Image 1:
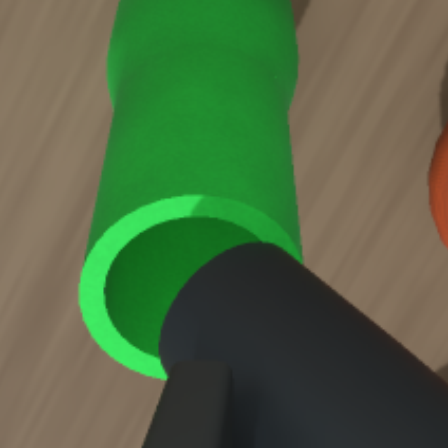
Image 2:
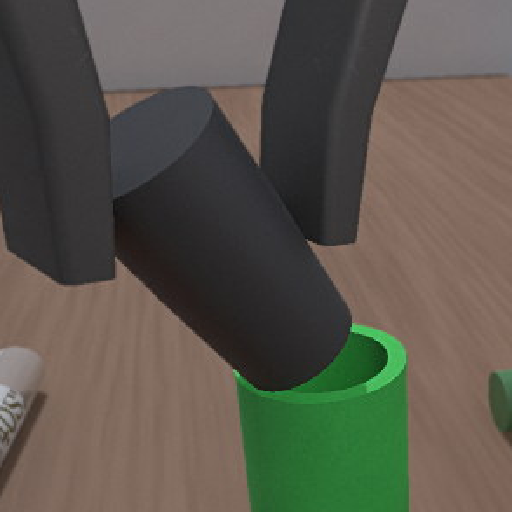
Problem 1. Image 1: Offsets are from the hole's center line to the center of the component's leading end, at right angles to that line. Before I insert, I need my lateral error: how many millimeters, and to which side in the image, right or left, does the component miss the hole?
5 mm, right

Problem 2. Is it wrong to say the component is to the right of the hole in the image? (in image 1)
No

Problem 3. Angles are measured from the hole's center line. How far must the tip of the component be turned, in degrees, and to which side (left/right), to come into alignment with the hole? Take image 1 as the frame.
31.1 degrees, right
